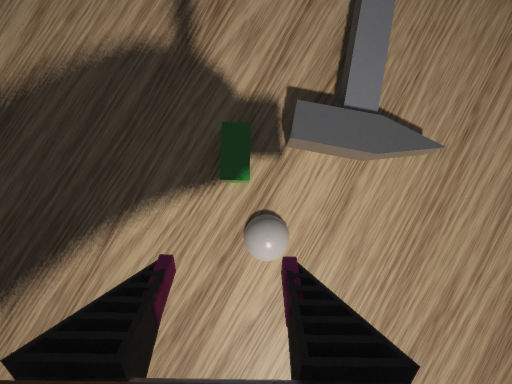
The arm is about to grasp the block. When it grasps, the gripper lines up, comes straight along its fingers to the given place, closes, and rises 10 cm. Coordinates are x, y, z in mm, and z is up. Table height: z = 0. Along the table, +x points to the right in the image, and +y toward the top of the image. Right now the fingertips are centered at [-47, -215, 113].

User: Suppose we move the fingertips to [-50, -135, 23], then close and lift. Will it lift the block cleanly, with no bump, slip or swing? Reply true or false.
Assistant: false

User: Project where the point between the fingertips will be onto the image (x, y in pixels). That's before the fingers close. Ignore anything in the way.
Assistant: [235, 133]

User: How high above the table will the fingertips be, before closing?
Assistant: 23 mm

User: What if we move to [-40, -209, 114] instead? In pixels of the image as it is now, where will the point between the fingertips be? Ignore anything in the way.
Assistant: [245, 250]

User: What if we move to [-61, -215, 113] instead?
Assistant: [194, 263]
